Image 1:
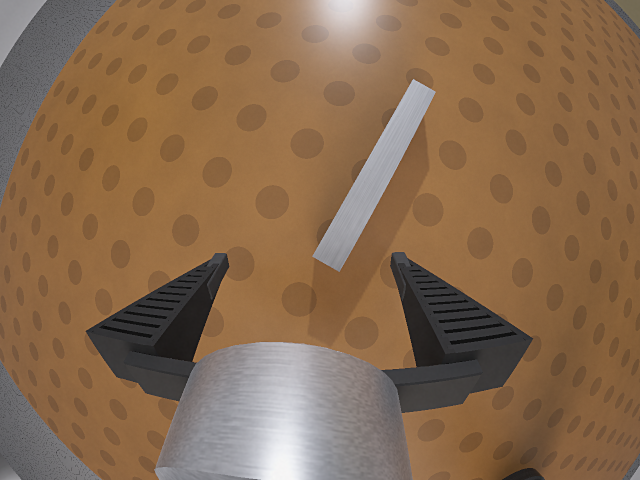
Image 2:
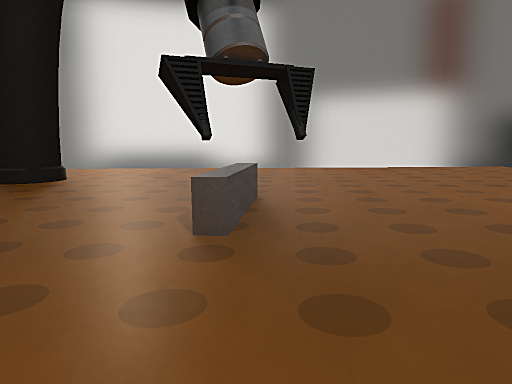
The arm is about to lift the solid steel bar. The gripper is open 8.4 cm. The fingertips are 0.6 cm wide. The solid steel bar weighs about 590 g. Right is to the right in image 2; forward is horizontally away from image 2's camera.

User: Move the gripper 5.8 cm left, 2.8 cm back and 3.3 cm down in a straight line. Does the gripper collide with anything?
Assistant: Yes
